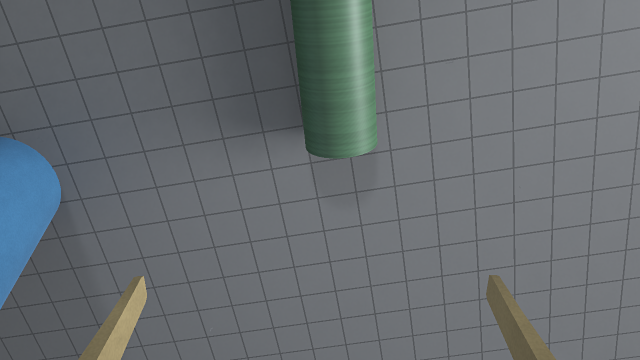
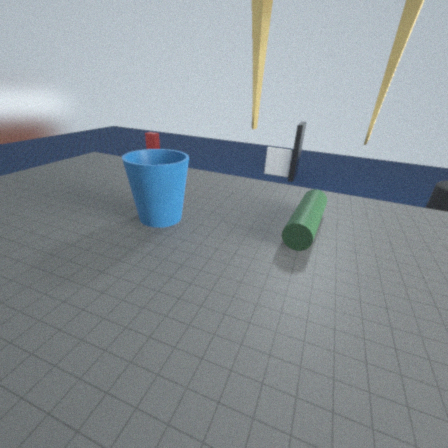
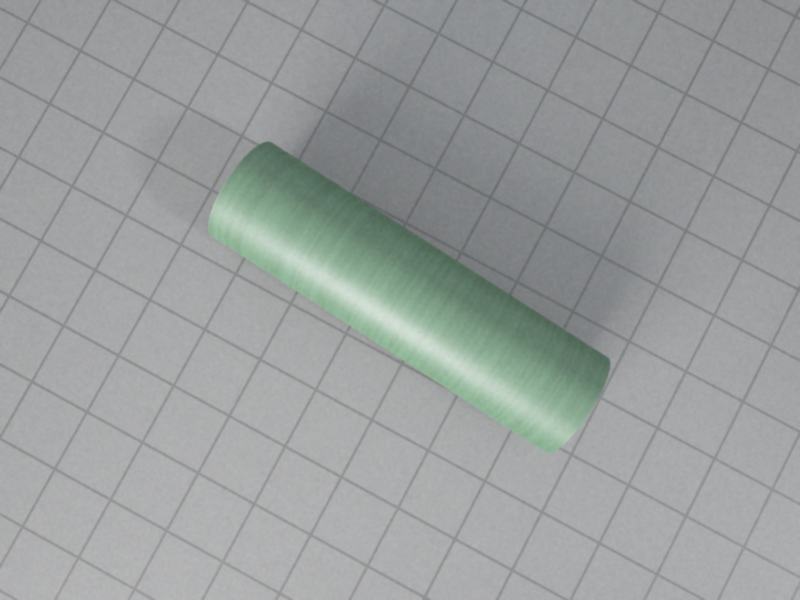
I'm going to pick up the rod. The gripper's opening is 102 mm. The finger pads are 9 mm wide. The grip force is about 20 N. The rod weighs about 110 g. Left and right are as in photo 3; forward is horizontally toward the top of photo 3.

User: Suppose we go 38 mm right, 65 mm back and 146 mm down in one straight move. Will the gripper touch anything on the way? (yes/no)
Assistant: yes
